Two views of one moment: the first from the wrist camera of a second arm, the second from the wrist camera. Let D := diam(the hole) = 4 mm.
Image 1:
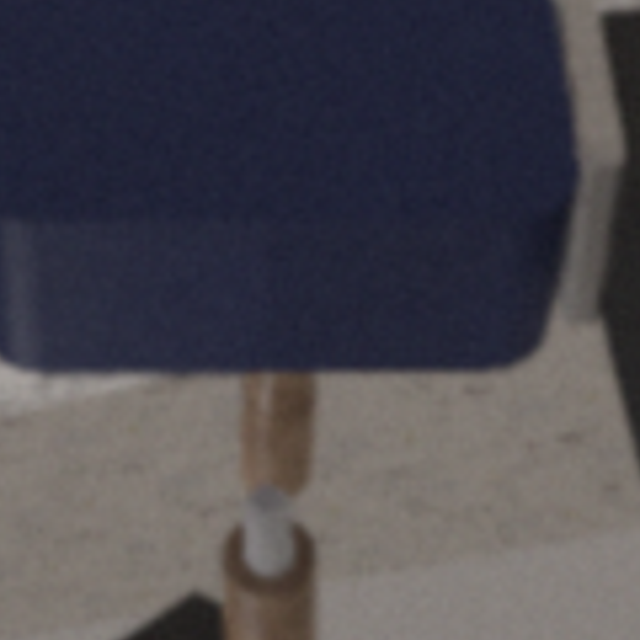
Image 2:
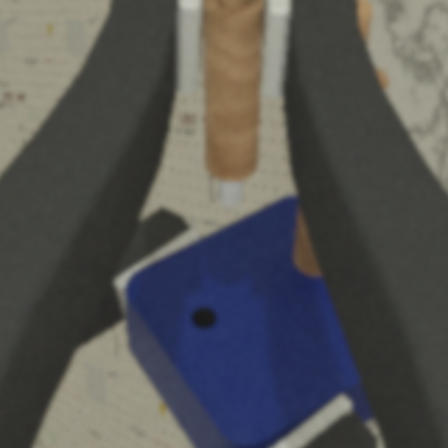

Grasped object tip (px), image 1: [266, 499]
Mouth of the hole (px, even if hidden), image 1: [309, 291]
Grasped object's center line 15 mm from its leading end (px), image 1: [271, 605]
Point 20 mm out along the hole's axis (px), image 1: [298, 470]
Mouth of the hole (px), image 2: [204, 318]
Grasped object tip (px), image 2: [230, 202]
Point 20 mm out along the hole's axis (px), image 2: [207, 233]
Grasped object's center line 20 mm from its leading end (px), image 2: [232, 93]
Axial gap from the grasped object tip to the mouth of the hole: 27.4 mm
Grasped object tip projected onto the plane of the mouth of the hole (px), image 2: [224, 320]
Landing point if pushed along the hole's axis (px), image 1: [276, 262]
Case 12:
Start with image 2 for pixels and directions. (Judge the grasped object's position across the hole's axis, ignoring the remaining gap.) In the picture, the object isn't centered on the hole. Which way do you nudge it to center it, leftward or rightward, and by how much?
Leftward, 3.1 mm
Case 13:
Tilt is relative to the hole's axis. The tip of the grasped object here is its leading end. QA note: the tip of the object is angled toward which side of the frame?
Right
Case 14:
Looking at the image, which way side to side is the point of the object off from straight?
Right
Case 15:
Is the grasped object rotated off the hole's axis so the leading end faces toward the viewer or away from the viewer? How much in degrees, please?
2 deg toward
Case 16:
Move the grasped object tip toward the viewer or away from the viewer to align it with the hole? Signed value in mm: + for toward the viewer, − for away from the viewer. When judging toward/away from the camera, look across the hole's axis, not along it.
-0.2
